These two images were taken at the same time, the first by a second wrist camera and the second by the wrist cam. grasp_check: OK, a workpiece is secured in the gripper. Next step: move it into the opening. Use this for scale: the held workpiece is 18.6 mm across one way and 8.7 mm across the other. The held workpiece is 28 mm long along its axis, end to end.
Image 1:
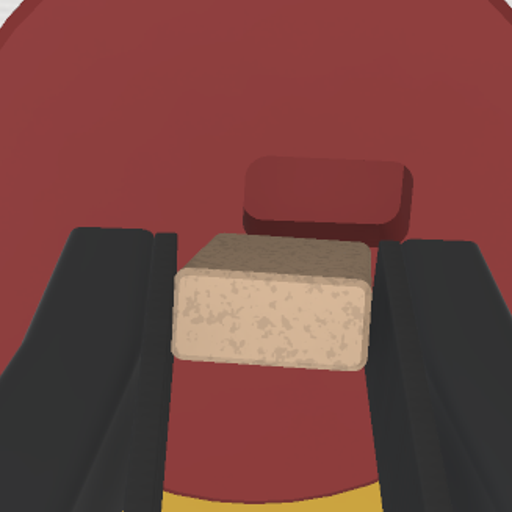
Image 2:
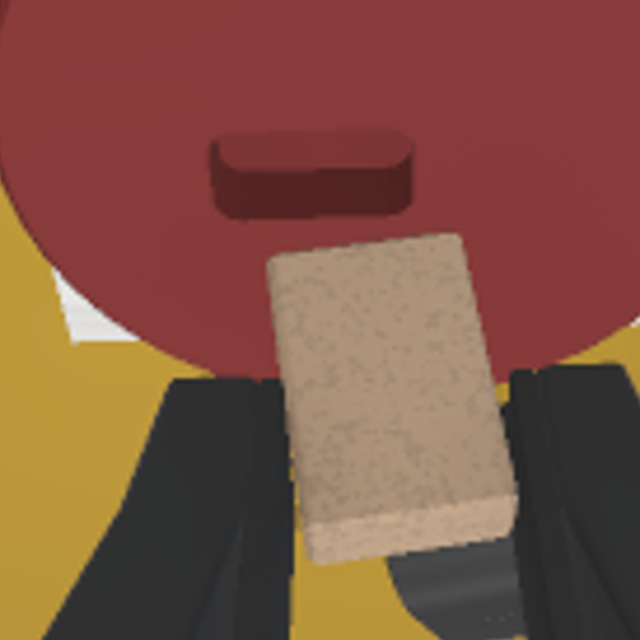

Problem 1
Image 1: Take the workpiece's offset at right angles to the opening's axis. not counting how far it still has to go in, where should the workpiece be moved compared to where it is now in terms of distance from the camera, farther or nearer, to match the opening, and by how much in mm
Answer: nearer, 1.4 mm

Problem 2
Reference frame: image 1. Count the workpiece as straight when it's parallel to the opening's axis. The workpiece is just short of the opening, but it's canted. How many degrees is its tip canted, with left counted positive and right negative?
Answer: -3.9°

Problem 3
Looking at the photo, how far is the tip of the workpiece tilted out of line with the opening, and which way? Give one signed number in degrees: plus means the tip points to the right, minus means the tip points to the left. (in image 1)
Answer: 3.9°

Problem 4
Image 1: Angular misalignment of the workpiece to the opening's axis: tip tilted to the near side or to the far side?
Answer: far side

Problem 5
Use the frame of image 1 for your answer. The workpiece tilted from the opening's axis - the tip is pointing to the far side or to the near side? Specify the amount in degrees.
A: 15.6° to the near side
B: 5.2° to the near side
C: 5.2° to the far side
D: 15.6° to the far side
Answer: D
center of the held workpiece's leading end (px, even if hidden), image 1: (289, 273)
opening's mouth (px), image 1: (328, 202)
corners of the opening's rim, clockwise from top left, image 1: (246, 154), (415, 162), (407, 248), (241, 242)
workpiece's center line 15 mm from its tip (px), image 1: (280, 296)
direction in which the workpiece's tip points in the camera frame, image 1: [0.00, -0.04, 1.00]
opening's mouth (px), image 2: (311, 175)
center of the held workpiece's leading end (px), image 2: (364, 264)
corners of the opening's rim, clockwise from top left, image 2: (204, 134), (413, 127), (414, 215), (216, 221)
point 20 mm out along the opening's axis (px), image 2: (306, 306)
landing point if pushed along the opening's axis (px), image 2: (363, 153)
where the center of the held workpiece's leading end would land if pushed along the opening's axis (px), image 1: (283, 220)

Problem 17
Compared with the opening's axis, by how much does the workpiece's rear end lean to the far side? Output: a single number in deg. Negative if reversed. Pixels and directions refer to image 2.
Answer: 14.0

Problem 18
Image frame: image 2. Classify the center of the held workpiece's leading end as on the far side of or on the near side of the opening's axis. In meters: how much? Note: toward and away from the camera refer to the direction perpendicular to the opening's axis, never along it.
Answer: 0.0031 m to the near side

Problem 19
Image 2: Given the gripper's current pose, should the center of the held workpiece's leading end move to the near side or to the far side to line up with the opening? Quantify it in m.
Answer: 0.0031 m to the far side
